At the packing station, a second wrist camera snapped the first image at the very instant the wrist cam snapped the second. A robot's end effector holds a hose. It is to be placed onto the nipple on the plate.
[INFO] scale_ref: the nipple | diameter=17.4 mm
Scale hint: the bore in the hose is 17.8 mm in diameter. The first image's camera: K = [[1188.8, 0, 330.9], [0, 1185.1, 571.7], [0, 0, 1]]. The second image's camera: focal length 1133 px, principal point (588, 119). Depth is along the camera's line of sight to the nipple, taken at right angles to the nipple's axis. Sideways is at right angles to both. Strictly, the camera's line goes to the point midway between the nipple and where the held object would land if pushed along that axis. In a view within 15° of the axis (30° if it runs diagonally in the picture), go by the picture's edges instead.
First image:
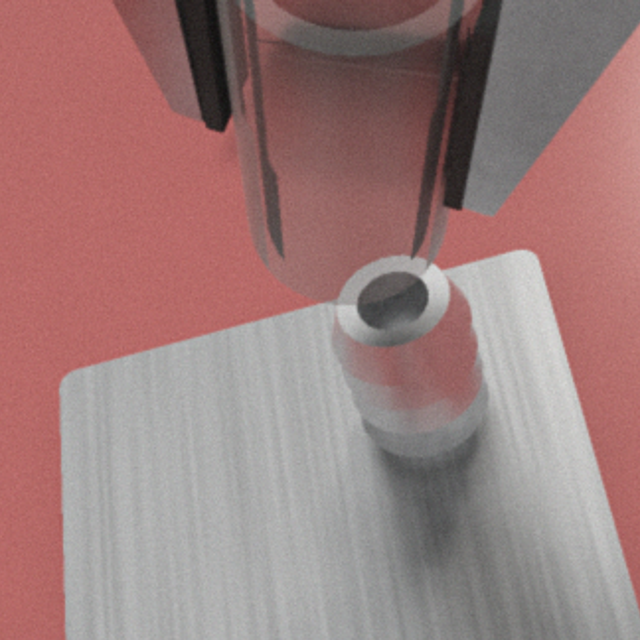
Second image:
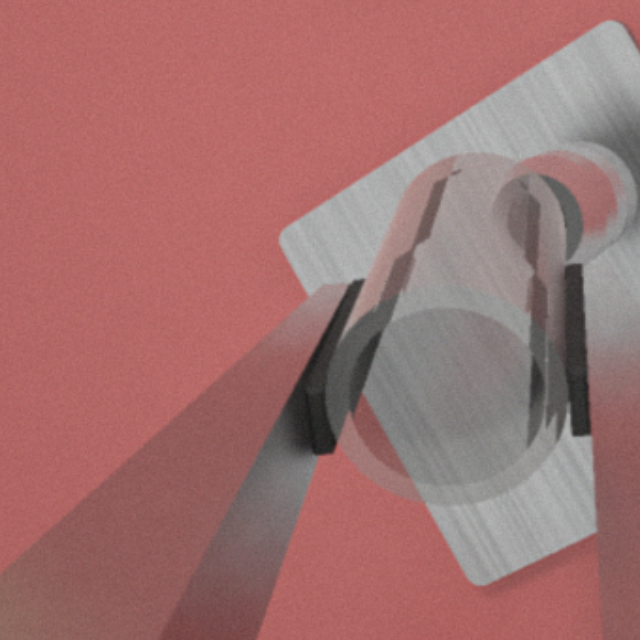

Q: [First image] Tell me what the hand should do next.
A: Swing the hose's back end 10° left and 18° to the far side, pivoting on its leading end. Shift the hose 2 mm right and 2 mm to the near side. Then slide it straight on.
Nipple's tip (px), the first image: (392, 300)
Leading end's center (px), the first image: (347, 213)
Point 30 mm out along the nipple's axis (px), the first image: (331, 101)
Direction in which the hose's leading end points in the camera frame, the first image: [0.00, 0.20, 0.98]
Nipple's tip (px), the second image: (536, 222)
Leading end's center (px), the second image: (479, 234)
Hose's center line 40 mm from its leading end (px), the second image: (450, 383)
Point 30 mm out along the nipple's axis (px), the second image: (445, 272)
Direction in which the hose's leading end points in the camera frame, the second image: [-0.03, -0.25, 0.97]
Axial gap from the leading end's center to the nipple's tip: 13 mm
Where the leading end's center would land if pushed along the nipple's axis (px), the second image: (516, 215)
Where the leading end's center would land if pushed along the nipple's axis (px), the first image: (372, 290)
